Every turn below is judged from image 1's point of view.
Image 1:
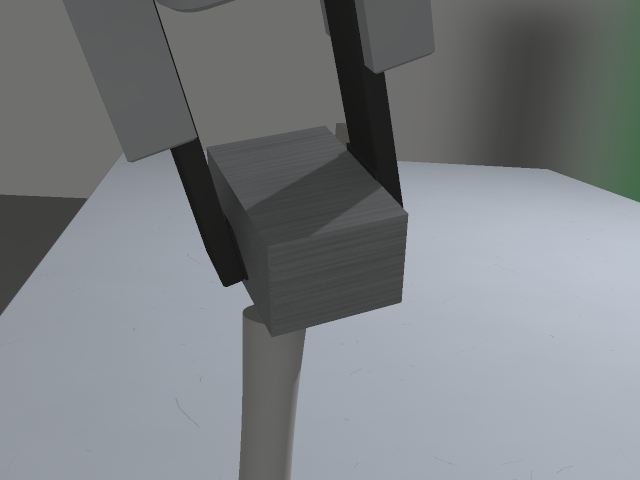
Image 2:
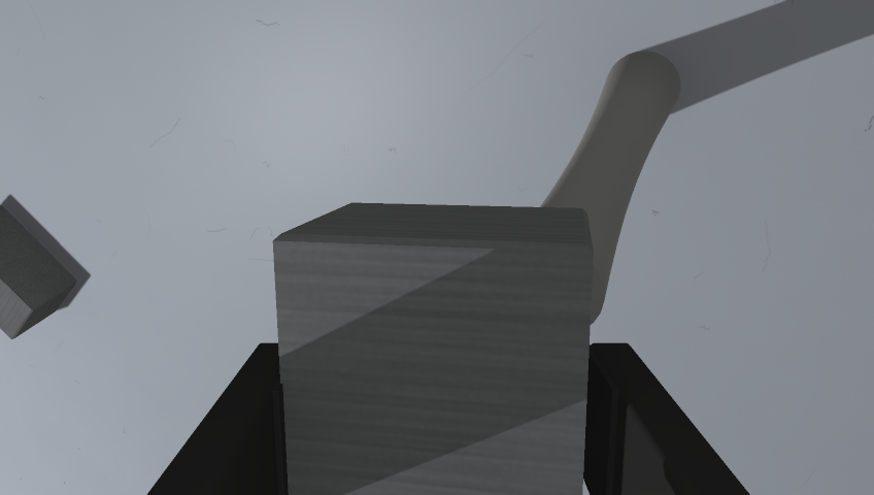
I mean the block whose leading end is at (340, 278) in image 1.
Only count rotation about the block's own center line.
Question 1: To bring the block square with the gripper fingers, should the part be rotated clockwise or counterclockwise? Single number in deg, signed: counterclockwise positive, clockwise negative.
11
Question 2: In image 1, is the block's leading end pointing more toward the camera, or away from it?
Toward
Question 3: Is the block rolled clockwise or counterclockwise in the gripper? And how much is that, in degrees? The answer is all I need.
11° clockwise
